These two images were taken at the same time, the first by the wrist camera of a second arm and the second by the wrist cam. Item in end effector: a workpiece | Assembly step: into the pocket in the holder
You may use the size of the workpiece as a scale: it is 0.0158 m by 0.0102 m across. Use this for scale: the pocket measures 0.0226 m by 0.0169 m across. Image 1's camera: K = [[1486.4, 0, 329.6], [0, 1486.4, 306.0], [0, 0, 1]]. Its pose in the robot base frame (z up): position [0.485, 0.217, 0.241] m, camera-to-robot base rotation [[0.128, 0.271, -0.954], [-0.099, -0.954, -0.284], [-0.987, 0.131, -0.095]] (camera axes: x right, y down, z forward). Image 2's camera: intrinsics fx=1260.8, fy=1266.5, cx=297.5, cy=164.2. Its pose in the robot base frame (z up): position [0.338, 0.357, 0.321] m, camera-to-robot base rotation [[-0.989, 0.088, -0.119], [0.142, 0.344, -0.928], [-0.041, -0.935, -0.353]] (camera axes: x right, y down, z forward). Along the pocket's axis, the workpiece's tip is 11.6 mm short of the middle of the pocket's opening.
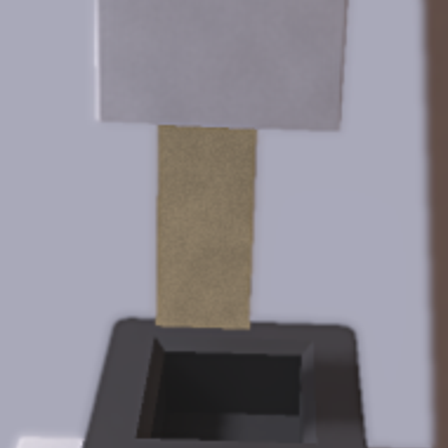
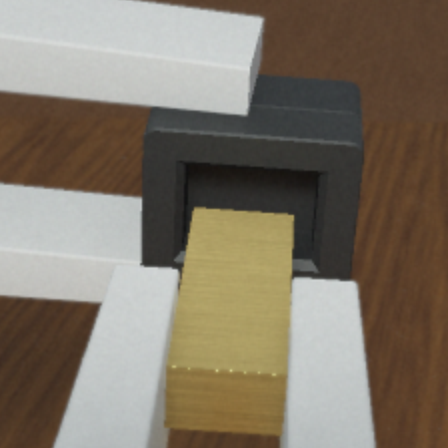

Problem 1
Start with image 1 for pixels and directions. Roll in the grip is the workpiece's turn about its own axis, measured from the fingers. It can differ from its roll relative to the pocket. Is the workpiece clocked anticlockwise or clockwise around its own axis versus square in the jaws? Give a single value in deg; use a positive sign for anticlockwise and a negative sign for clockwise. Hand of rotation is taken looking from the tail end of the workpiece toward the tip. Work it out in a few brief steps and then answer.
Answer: Across its tip, its midline runs from [161, 295] to [251, 298]
Square in the fingers, that would run from [161, 295] to [251, 298]
So it's rolled about 0°
Answer: 0

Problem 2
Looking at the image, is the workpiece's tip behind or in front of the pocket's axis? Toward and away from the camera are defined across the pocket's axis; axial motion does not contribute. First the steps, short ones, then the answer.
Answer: Image 1: tip at [206, 297], pocket at [230, 386]
Image 2: tip at [242, 238], pocket at [249, 217]
Let g be the gap along the axis, d the offset away from image 1's camera, and s the offset to the right in image 1
s ≈ -3.0 mm
In image 1 it looks 10.0 mm out along the axis: 0.88 g + 0.47 d = 10.0
In image 2 it looks -0.8 mm across the axis (right is positive): 1.0 d + 0.06 s = -0.8
Solving: g = 11.7 mm, d = -0.6 mm
Answer: In front

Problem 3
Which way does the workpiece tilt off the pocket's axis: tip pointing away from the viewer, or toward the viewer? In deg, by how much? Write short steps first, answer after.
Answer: If it were straight, the workpiece would be seen about 65° from end-on
It's seen about 65° from end-on
Its tail end leans 65 - 65 = 0°
Answer: 0 deg

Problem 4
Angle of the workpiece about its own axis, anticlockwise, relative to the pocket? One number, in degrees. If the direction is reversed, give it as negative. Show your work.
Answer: Across its tip, its midline runs from [161, 295] to [251, 298]
Matched to the pocket, that would run from [161, 295] to [251, 298]
So it's rolled about 0°
Answer: 0
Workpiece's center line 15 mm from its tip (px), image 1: [209, 171]
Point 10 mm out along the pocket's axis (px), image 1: [232, 308]
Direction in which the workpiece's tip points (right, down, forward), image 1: [-0.05, 0.91, 0.42]
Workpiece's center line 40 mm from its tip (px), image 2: [225, 398]
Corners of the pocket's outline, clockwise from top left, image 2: [184, 168], [319, 178], [311, 264], [181, 255]
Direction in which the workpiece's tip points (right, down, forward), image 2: [0.02, -0.47, 0.88]
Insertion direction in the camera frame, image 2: [0.02, -0.47, 0.88]
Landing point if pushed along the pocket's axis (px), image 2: [246, 202]
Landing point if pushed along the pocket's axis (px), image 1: [204, 388]
